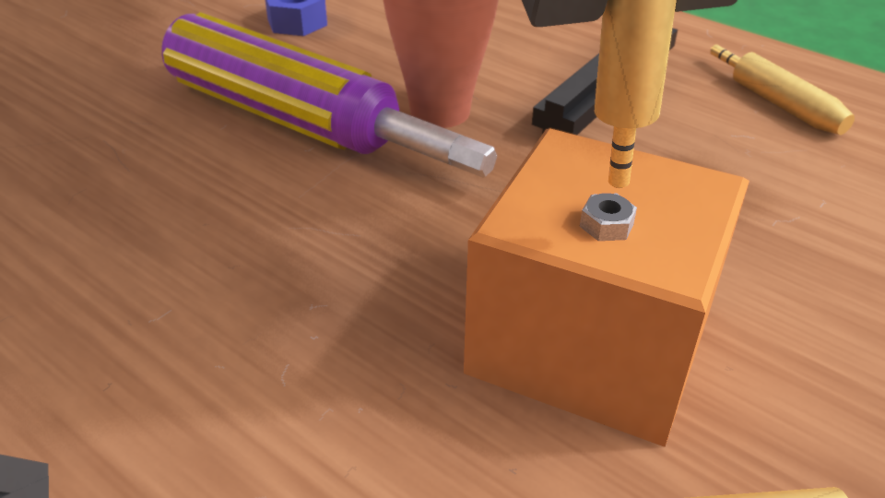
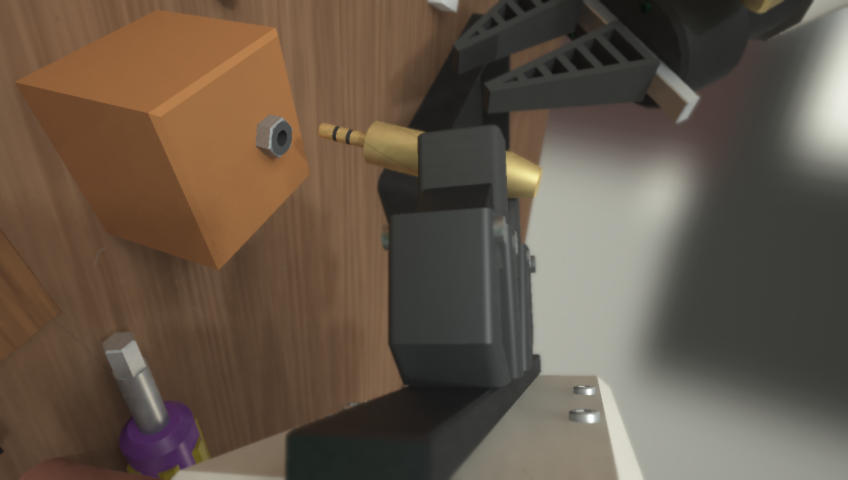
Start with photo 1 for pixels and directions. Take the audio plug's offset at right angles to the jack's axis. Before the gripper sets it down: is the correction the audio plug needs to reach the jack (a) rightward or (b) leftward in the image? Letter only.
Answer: b

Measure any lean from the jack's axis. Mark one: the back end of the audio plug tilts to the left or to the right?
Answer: left

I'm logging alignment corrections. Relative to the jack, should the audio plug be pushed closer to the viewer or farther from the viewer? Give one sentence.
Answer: It should be pushed farther from the viewer.

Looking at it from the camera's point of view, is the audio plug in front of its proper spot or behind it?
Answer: front

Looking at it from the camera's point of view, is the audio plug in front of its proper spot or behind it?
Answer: front
